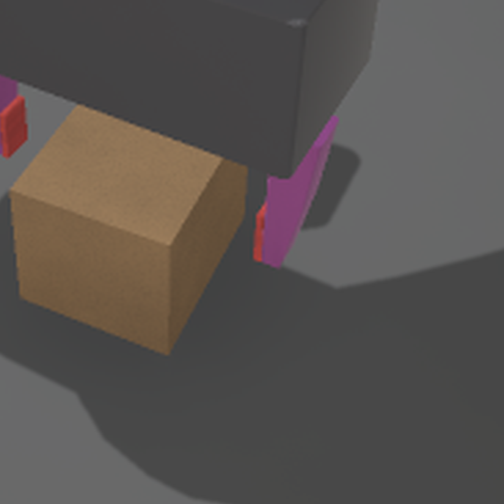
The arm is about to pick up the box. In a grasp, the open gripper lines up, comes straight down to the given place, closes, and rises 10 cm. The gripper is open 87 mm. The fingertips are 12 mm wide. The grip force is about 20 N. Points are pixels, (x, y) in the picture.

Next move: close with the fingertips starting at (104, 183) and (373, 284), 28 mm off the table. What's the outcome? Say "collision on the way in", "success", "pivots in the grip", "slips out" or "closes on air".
collision on the way in
